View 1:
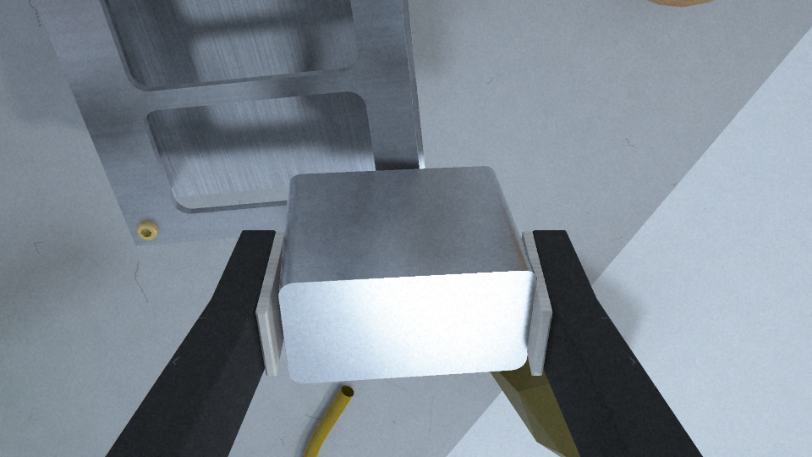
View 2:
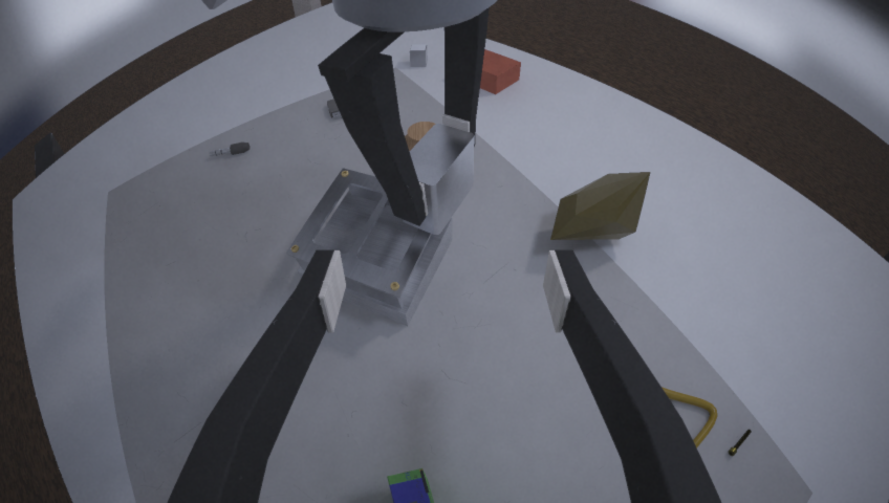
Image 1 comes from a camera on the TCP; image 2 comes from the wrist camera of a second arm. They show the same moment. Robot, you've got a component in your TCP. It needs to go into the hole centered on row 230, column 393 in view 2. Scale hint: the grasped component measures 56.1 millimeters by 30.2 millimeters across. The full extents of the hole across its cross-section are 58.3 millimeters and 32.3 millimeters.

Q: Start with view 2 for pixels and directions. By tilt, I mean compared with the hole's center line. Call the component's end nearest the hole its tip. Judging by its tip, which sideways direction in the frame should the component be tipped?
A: Right
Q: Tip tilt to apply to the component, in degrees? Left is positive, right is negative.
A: -2°
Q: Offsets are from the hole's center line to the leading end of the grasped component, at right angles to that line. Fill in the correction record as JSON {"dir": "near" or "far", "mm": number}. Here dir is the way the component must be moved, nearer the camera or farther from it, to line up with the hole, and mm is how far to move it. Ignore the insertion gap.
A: {"dir": "near", "mm": 16}
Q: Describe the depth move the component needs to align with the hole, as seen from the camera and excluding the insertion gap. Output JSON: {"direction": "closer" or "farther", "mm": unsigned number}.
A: {"direction": "closer", "mm": 16}
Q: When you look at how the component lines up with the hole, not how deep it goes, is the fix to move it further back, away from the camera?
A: No
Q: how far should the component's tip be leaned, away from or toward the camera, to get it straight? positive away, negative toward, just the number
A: +5°
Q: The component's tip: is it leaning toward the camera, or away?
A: toward
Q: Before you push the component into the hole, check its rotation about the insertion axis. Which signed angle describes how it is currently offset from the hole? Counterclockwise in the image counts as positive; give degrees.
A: -6°
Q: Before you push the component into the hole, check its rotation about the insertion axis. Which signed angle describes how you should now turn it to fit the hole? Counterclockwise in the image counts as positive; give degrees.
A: +6°
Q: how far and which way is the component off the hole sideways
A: 36 mm right
